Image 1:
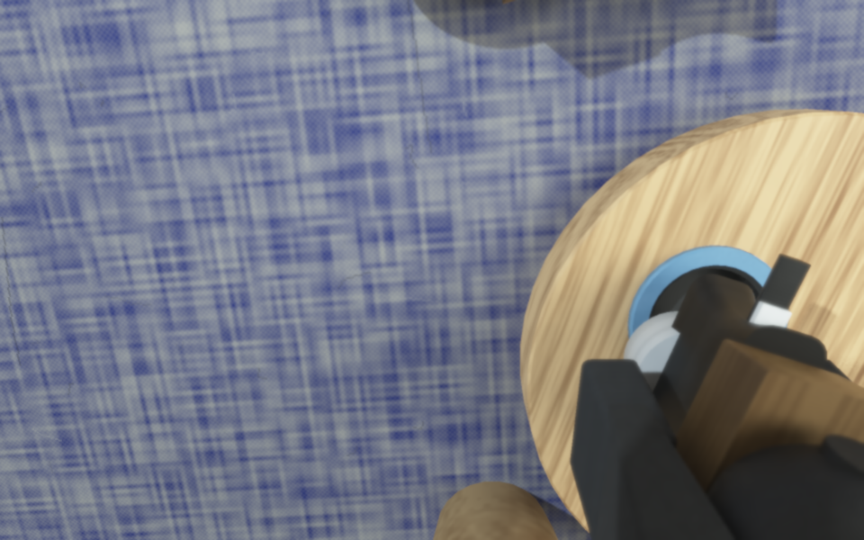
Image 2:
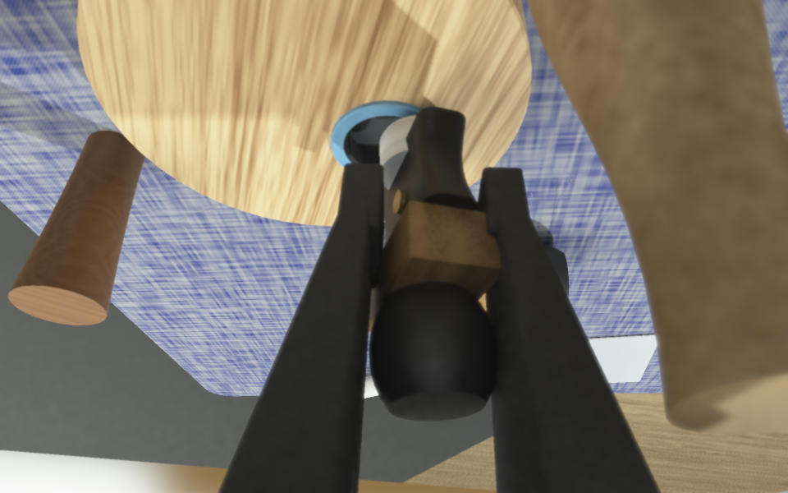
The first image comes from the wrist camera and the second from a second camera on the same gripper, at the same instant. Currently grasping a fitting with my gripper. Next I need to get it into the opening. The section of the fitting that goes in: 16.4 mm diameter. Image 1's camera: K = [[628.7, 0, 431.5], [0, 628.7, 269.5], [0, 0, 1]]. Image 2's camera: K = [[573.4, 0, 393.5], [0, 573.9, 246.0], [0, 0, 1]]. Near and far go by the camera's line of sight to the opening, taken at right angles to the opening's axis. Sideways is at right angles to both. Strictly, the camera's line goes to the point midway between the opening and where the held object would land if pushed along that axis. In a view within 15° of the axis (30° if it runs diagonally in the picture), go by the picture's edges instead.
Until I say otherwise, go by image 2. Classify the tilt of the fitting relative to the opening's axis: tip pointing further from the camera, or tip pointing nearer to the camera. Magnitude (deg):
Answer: 0 degrees

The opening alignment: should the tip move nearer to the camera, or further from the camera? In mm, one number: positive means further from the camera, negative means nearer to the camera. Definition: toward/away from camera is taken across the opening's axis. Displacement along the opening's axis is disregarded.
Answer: 4.9

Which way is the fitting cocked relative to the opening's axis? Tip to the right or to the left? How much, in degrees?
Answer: left, 3 degrees

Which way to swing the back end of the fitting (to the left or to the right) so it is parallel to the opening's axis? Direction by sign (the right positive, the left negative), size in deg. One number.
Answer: -3
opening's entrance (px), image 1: (709, 323)
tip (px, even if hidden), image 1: (672, 355)
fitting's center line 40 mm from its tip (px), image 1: (784, 513)
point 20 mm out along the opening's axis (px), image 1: (768, 376)
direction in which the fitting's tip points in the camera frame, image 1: [0.07, -0.29, 0.96]
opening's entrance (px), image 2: (388, 148)
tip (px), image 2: (416, 141)
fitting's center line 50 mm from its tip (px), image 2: (433, 357)
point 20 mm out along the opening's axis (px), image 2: (386, 220)
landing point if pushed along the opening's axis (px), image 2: (416, 133)
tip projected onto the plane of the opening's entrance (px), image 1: (668, 350)
